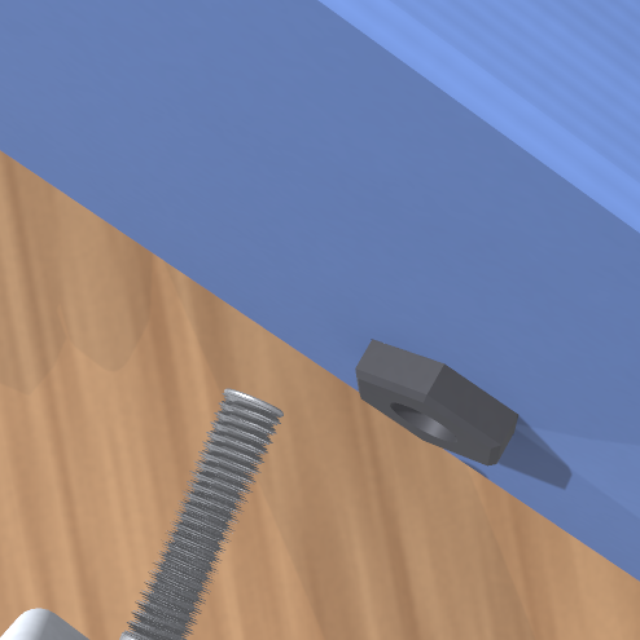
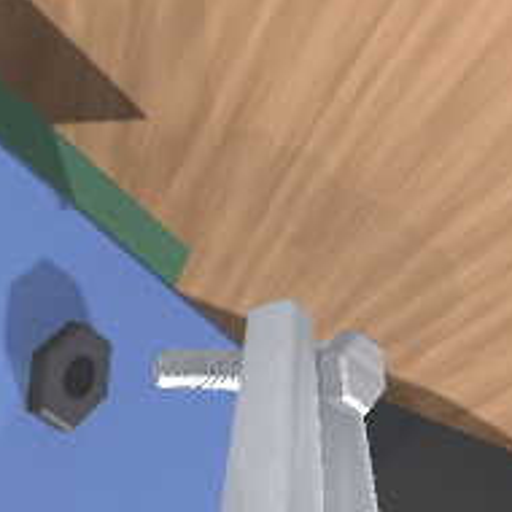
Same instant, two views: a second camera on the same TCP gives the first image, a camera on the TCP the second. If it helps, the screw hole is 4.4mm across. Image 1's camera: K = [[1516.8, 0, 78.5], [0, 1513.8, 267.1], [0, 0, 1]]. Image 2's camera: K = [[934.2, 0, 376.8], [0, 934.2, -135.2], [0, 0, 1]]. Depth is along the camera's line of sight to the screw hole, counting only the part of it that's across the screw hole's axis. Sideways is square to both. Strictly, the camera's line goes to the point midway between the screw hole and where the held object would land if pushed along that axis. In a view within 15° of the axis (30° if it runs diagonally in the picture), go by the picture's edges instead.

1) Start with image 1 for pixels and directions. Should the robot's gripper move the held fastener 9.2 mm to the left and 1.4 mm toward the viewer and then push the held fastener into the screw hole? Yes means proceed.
No. That move goes the wrong way. Tilt the held fastener's back end 7.6 deg to the left and 3.7 deg toward the viewer, pivoting on its tip. Move the held fastener 9.2 mm to the right and 1.4 mm toward the viewer. Then push it straight in.
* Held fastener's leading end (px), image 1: (254, 400)
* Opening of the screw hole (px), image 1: (423, 422)
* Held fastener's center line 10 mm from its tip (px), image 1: (190, 555)
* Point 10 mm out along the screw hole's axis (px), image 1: (339, 570)
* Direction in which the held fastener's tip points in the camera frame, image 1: [0.40, -0.91, 0.14]
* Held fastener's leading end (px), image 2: (166, 368)
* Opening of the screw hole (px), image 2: (79, 377)
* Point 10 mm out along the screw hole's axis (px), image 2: (147, 386)
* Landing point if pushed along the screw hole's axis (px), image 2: (143, 365)
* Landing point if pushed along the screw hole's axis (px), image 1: (285, 349)
